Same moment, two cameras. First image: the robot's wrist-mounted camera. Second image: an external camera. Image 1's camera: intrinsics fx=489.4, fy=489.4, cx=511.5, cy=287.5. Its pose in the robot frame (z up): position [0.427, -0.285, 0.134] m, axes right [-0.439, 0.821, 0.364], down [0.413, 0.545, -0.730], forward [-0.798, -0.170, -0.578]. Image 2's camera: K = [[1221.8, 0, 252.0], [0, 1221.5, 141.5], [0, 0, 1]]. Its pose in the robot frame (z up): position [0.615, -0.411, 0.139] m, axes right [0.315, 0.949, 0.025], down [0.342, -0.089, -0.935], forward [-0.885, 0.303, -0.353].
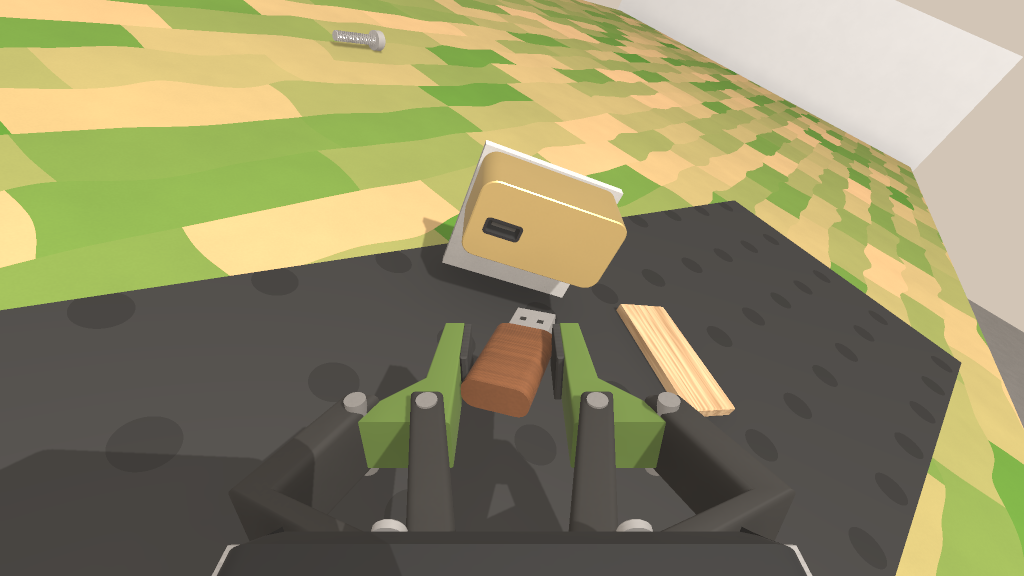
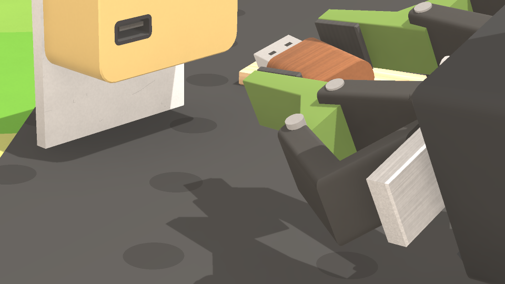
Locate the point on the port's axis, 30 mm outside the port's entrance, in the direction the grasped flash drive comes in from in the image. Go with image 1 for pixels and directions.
(503, 278)
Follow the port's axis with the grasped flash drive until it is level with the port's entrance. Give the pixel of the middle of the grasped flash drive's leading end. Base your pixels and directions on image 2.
(158, 19)
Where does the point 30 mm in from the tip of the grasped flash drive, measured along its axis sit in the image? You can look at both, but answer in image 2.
(327, 77)
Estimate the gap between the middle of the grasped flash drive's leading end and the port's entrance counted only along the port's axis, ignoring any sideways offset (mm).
46.3 mm
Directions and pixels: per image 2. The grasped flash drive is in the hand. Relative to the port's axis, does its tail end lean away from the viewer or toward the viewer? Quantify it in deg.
toward, 20.4 deg
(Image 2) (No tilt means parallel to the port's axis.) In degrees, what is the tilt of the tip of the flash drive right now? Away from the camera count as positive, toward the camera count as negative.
+20.4°
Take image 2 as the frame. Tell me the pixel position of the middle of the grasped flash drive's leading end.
(273, 50)
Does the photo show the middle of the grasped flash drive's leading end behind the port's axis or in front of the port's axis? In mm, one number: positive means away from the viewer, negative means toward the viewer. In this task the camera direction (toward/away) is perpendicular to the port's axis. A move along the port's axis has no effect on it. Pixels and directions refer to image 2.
9.0
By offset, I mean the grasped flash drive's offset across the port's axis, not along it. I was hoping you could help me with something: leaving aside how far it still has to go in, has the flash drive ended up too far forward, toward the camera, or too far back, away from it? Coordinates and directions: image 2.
back
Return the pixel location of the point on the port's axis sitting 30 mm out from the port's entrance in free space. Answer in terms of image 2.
(205, 50)
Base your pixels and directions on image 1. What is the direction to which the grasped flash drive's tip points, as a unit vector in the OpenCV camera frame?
[0.30, -0.46, 0.83]
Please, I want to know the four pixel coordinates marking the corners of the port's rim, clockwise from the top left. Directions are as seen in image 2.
(117, 25), (148, 17), (149, 34), (117, 42)
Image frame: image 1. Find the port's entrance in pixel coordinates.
(502, 230)
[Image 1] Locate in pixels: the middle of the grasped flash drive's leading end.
(536, 316)
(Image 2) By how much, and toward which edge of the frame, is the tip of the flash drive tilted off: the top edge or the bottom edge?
5.8° toward the top edge
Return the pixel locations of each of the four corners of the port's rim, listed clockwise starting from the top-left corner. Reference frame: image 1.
(489, 219), (520, 229), (515, 240), (484, 230)
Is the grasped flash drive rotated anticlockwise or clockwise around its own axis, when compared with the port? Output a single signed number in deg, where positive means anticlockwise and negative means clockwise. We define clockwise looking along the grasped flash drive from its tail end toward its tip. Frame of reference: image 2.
21.4
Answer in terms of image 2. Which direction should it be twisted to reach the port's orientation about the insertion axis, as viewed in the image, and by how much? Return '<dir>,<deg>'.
clockwise,21.4
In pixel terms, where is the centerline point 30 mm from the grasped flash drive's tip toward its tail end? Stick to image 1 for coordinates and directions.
(505, 375)
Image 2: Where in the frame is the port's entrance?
(133, 29)
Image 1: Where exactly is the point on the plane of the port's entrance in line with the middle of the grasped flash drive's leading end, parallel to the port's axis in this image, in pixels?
(529, 235)
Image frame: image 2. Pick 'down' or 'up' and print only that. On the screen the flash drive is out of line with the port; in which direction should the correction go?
down
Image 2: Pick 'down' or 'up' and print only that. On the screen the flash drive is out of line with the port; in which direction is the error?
up
